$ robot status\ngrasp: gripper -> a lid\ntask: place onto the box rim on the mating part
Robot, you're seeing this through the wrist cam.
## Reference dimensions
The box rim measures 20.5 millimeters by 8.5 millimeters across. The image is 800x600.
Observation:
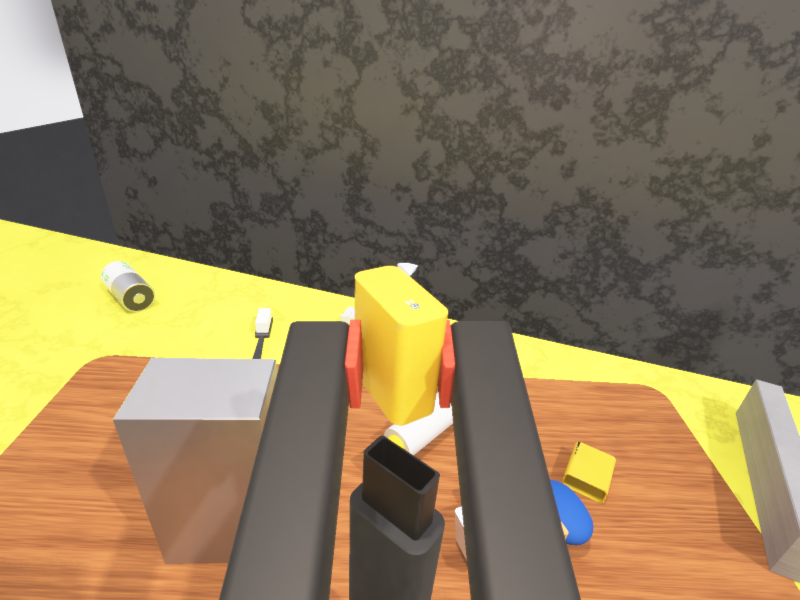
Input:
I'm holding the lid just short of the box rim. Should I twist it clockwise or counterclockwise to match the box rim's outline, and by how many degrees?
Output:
Counterclockwise, 21.3 degrees.
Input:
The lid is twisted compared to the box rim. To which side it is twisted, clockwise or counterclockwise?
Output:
Clockwise
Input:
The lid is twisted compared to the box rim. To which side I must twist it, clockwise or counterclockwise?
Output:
Counterclockwise
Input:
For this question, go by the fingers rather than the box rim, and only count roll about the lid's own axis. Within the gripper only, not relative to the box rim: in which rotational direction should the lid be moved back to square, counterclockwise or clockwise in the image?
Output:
Clockwise
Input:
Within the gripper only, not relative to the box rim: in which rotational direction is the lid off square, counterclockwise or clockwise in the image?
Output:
Counterclockwise
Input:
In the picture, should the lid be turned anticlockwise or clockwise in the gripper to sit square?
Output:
clockwise
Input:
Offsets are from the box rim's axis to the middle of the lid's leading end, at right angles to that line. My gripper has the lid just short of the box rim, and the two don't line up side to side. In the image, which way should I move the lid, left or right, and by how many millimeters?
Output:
Right, 3.8 mm
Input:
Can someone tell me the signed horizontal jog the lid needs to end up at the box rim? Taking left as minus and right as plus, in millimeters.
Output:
+3.8 mm
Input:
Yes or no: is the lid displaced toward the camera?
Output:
No
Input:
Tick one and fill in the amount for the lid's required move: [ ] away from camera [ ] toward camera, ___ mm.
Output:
Toward camera, 2.8 mm
